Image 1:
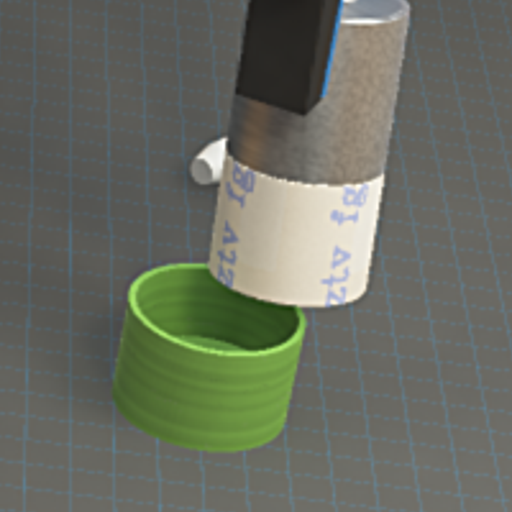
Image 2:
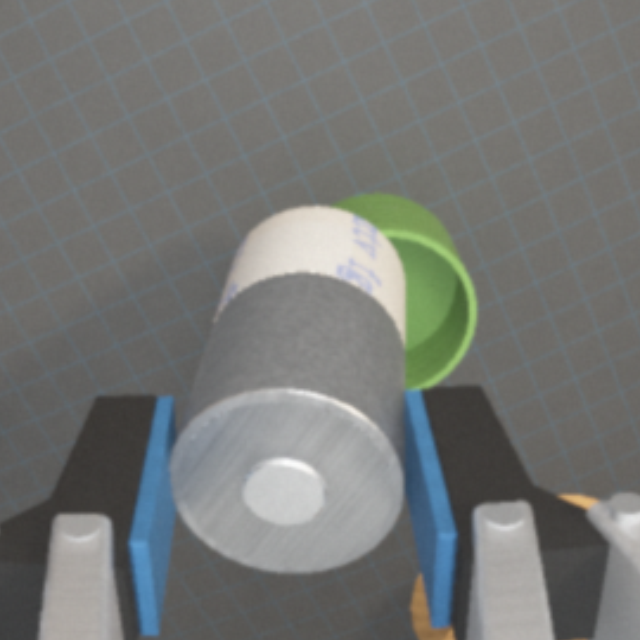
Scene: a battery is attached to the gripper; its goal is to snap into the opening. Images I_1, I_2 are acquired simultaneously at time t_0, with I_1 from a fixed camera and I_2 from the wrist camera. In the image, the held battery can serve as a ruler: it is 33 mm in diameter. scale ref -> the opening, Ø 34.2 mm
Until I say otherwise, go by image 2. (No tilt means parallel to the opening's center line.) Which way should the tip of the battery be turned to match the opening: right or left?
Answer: Left
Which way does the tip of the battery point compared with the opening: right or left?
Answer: Right
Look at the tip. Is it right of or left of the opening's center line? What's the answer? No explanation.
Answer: left
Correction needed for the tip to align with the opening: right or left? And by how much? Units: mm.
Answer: right, 11.6 mm
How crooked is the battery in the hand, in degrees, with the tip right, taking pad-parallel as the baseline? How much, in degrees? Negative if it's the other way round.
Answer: 6
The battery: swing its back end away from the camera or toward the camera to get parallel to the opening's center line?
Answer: toward
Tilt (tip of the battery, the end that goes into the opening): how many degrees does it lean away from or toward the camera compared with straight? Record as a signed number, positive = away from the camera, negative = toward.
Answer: -4°
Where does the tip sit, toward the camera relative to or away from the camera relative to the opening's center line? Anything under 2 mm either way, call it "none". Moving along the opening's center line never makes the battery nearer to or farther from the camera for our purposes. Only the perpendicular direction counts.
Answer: toward
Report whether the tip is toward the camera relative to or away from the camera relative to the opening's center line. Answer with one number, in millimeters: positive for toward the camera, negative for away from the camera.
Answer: 11.4
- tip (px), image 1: [287, 277]
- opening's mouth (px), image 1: [217, 308]
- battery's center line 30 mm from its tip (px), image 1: [307, 141]
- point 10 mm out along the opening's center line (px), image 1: [226, 266]
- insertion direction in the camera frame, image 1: [-0.20, 0.83, 0.53]
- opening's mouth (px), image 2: [384, 318]
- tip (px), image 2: [317, 286]
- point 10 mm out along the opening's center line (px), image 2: [389, 340]
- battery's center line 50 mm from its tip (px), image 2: [292, 443]
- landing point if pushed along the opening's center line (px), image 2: [316, 275]
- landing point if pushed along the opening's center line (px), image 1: [282, 298]
